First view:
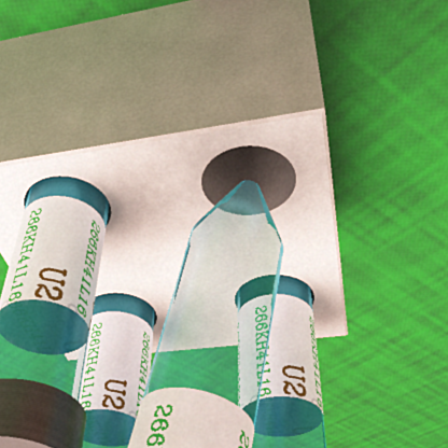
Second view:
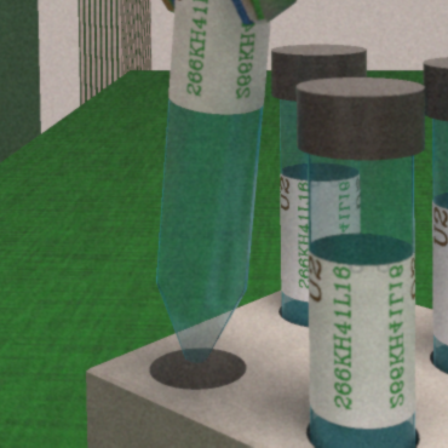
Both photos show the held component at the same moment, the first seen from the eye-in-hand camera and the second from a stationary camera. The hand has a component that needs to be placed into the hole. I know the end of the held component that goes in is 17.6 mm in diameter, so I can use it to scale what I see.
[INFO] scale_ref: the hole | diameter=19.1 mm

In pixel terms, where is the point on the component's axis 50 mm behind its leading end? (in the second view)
x=215, y=112
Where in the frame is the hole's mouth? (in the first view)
x=248, y=182
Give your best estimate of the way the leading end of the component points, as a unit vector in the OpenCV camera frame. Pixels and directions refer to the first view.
[0.24, -0.73, 0.64]
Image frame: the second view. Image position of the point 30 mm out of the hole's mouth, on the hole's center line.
x=195, y=216
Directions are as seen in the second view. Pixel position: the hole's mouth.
x=197, y=367
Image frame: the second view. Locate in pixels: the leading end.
x=195, y=356
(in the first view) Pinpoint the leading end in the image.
x=248, y=188
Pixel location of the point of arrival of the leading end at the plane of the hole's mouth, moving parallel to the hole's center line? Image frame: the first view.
x=248, y=180
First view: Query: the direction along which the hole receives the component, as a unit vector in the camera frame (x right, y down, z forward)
[0.07, -0.75, 0.65]
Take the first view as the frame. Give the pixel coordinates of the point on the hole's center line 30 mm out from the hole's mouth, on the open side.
x=251, y=299
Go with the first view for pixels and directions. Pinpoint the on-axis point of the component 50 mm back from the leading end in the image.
x=199, y=404
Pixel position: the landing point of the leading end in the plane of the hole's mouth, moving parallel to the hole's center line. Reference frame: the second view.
x=196, y=368
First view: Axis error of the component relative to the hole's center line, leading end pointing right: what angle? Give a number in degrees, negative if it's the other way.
10
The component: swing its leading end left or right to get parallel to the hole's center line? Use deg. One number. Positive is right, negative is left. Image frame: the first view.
-10
